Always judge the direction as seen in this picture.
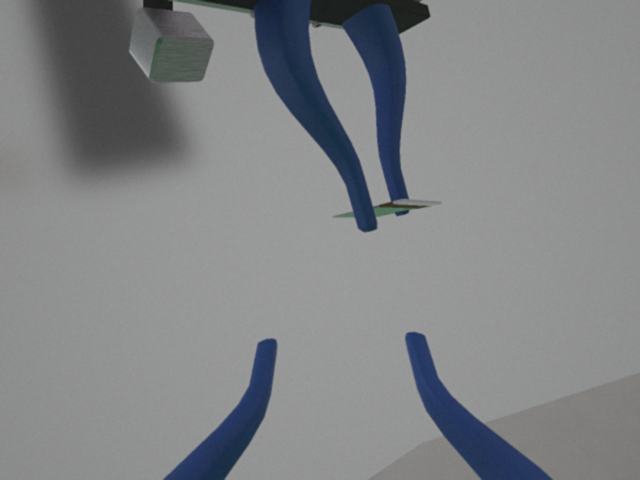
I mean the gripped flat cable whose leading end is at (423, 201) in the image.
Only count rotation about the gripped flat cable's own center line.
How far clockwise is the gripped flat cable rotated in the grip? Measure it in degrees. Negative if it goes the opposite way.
+15
